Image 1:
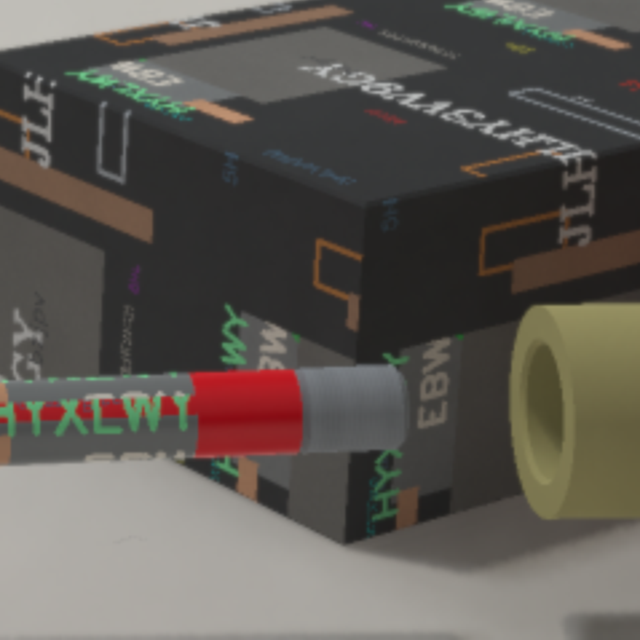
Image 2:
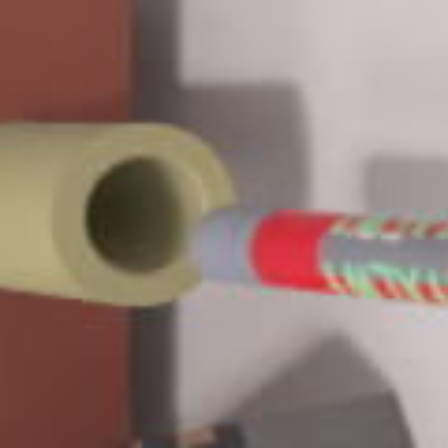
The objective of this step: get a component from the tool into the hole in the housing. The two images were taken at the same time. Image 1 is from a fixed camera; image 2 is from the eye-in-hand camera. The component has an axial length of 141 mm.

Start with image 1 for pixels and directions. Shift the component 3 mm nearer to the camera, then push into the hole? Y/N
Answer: Yes. It's already straight, so go ahead.
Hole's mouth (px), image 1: (541, 411)
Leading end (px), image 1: (401, 406)
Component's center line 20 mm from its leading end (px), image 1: (247, 413)
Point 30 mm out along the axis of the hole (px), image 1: (311, 413)
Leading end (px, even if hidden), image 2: (220, 243)
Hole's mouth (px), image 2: (148, 214)
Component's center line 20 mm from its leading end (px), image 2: (314, 251)
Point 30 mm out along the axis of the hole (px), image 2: (272, 224)
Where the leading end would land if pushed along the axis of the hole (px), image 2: (151, 236)
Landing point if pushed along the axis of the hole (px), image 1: (533, 405)
